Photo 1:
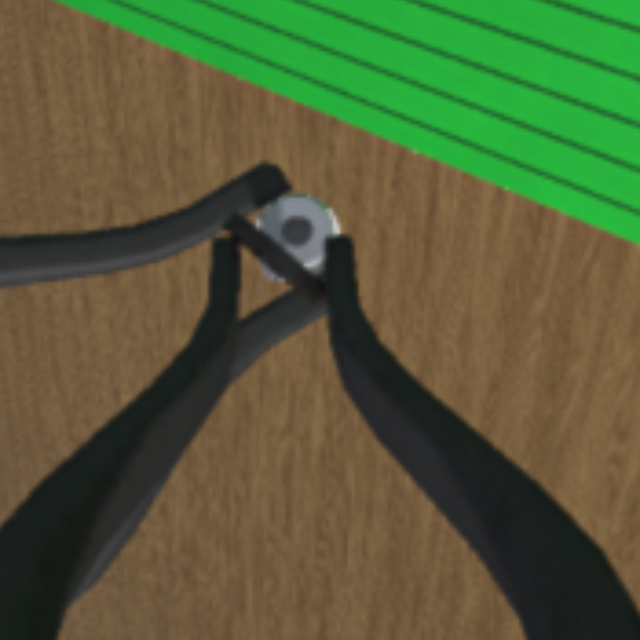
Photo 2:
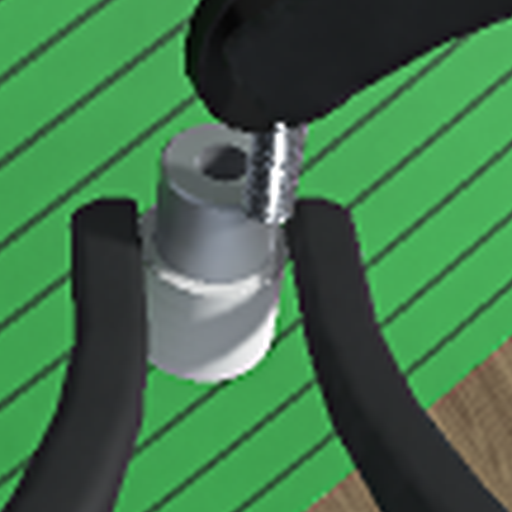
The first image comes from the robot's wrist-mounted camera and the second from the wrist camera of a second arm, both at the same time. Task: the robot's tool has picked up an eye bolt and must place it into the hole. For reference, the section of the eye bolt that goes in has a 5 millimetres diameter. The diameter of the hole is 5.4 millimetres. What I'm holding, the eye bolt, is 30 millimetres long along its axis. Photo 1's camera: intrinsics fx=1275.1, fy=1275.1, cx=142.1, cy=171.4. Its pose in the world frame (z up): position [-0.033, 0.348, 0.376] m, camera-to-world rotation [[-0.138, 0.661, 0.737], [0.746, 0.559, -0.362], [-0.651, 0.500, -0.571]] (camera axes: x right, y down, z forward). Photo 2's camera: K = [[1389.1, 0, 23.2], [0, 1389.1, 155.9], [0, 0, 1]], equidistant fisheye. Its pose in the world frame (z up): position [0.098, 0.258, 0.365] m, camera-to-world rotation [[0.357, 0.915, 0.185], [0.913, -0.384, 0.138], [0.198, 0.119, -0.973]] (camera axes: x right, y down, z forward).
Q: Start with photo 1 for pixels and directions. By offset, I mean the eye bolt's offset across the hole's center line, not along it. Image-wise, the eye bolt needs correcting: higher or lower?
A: Higher
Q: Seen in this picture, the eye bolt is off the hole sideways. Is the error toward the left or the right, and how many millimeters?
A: Toward the left, 3.7 mm
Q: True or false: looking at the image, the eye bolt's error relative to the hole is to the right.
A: False
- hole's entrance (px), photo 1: (297, 230)
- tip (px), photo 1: (275, 266)
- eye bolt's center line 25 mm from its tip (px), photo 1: (274, 255)
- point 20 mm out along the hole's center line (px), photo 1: (298, 218)
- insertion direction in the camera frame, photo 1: [0.11, 0.14, 0.98]
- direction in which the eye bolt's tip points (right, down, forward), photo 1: [0.11, 0.14, 0.98]
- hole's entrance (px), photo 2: (224, 162)
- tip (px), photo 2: (267, 206)
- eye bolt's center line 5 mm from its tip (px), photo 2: (274, 167)
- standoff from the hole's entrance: 0.1 mm
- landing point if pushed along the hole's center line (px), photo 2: (267, 207)
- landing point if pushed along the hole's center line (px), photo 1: (275, 266)
